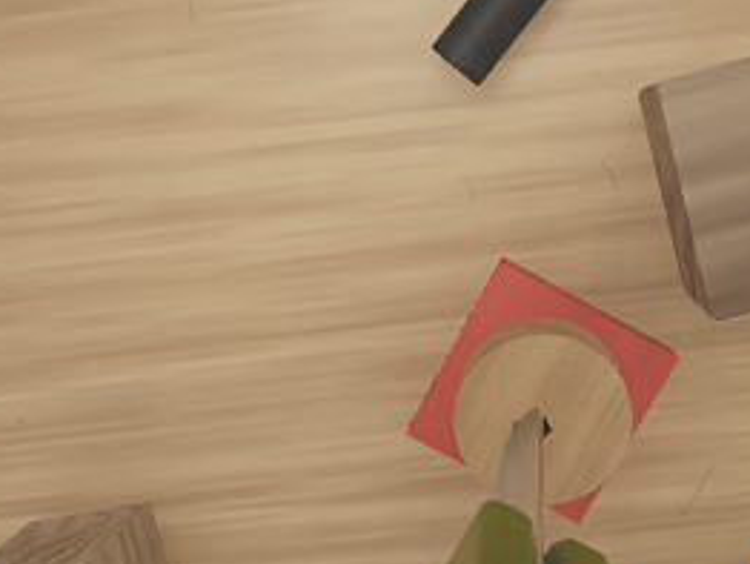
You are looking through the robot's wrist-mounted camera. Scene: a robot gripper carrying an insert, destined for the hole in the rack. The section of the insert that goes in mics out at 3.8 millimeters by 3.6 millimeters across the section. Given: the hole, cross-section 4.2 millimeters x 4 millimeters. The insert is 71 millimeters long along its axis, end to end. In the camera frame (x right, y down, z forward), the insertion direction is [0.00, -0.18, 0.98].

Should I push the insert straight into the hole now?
No. Move the insert 2.8 mm to the right. Then push it straight in.

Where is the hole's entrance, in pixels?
(539, 428)

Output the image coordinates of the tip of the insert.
(521, 428)

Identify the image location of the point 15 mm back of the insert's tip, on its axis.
(521, 465)

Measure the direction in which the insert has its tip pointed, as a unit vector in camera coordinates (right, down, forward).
[0.00, -0.18, 0.98]

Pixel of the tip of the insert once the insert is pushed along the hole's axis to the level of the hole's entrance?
(521, 427)
